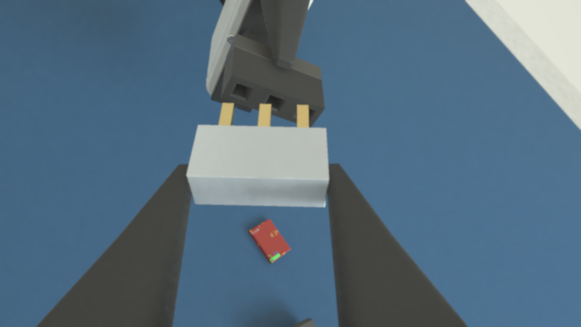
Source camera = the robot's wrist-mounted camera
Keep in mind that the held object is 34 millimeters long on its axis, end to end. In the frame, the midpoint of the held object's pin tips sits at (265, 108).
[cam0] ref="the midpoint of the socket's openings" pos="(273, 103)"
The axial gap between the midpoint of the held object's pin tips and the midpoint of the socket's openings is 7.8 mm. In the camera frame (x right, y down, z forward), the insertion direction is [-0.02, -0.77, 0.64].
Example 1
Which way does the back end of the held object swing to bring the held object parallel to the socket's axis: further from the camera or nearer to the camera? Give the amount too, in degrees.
further, 1 deg

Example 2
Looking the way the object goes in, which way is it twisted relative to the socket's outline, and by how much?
Counterclockwise, 25°

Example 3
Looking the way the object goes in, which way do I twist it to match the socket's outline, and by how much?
Clockwise, 25°

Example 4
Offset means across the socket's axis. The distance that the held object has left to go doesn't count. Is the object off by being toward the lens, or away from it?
Toward the lens, 5 mm.

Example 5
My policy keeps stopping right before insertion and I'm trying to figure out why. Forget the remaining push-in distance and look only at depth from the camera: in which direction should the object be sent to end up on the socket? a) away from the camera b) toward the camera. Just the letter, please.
a

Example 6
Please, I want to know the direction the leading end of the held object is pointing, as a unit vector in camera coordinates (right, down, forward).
[0.01, -0.76, 0.65]

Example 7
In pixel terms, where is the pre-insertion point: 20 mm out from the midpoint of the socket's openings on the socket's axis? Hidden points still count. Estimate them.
(273, 146)

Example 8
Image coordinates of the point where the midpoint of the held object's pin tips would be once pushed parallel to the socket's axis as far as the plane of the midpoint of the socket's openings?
(266, 92)

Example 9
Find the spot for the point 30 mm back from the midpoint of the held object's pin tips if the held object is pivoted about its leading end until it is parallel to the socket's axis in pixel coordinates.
(263, 182)

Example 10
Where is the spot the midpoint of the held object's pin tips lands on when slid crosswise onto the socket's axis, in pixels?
(273, 119)
